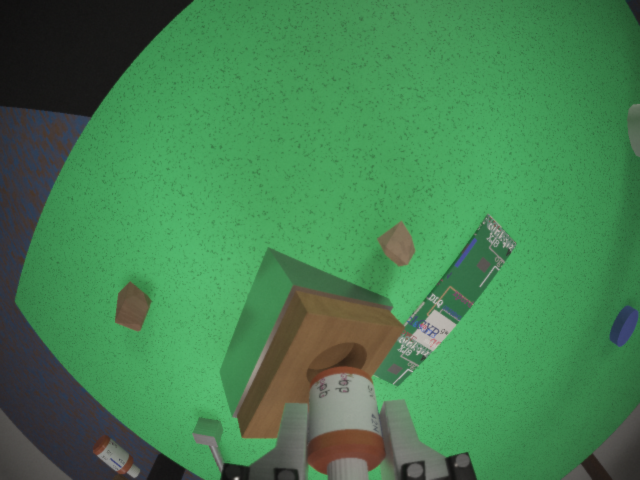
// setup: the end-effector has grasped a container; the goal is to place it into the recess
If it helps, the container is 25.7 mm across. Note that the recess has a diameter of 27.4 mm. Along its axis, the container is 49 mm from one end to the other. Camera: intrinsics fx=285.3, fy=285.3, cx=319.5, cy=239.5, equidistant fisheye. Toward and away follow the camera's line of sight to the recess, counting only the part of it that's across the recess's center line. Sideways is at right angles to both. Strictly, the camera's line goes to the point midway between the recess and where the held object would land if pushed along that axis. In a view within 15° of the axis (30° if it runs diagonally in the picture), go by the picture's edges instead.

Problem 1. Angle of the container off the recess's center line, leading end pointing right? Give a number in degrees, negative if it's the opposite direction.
19

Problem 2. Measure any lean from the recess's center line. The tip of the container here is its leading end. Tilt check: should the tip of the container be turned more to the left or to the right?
left

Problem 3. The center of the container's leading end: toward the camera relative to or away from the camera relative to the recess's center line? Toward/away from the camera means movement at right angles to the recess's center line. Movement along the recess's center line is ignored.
Away

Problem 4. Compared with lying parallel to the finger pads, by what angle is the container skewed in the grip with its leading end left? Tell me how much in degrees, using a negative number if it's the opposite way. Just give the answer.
0

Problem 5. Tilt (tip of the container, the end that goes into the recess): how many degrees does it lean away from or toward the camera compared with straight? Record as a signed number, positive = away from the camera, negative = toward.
10°

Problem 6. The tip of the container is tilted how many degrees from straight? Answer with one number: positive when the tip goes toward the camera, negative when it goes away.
-10°

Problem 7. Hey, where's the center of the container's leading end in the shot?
(341, 383)

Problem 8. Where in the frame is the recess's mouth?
(337, 366)

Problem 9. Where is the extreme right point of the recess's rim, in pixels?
(366, 350)

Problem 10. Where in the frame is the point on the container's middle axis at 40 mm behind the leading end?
(347, 472)

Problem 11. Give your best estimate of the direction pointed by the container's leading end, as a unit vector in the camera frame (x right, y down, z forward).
[0.00, -0.37, 0.93]

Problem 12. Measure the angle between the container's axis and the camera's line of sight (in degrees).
51°

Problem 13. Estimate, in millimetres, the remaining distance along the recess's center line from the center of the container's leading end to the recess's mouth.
6.5 mm

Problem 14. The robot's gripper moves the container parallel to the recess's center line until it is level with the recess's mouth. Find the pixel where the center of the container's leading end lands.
(335, 372)

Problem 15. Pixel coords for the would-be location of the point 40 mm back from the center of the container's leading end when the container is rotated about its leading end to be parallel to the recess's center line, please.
(389, 463)

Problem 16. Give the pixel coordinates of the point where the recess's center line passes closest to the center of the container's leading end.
(344, 377)
